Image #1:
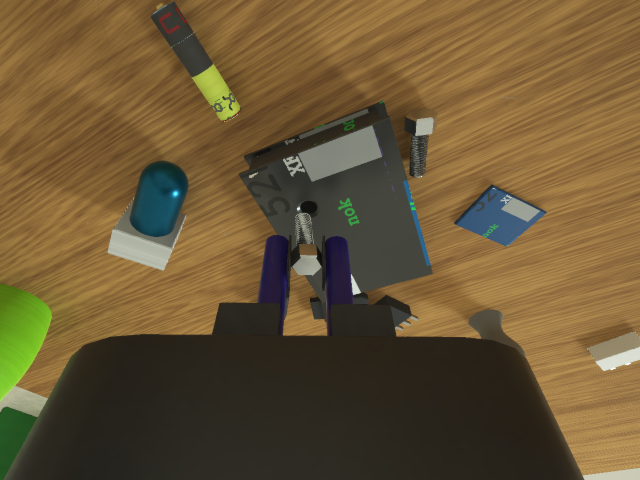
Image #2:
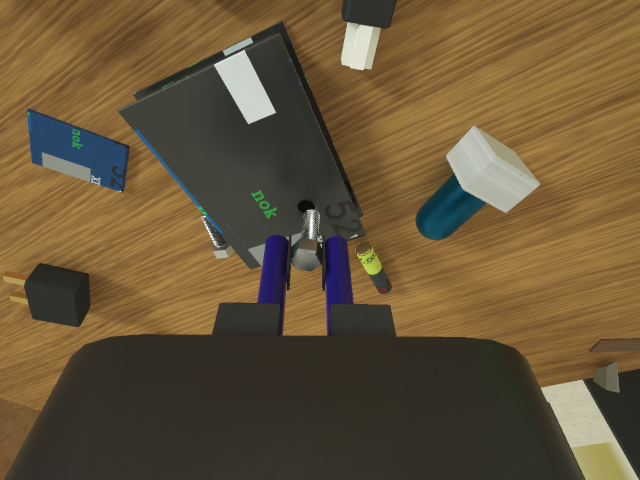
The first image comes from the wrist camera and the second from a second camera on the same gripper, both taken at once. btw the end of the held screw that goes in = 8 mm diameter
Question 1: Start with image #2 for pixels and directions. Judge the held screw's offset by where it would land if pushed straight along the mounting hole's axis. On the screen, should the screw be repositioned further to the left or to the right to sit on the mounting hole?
It should be repositioned further to the left.
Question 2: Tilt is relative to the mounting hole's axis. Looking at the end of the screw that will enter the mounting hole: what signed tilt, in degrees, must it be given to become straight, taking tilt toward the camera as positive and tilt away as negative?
2°
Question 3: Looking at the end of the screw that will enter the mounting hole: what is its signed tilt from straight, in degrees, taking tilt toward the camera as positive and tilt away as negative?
-2°
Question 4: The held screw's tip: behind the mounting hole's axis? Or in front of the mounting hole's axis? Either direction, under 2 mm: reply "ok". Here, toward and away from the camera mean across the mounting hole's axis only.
ok
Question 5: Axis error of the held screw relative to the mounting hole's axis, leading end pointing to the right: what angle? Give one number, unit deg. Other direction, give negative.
5
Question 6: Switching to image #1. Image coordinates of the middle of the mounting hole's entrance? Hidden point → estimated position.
(308, 208)
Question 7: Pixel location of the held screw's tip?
(302, 218)
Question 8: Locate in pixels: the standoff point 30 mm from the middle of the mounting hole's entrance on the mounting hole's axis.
(308, 251)
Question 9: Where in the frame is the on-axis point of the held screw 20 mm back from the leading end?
(305, 248)
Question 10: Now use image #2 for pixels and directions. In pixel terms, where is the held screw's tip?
(311, 215)
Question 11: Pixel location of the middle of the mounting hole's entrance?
(306, 208)
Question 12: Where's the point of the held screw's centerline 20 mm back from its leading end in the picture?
(308, 243)
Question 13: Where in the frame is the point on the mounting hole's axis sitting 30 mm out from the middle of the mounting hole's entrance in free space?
(305, 252)
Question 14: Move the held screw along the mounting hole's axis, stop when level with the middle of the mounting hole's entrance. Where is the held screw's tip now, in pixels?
(312, 207)
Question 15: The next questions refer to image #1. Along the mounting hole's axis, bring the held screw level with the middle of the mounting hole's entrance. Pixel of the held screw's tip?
(303, 210)
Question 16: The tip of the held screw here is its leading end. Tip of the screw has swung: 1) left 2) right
1
